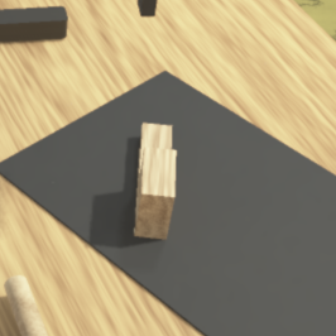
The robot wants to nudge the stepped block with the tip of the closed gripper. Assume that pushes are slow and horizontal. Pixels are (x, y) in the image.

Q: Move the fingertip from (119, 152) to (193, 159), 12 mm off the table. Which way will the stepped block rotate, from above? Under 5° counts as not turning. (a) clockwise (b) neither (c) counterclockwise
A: a
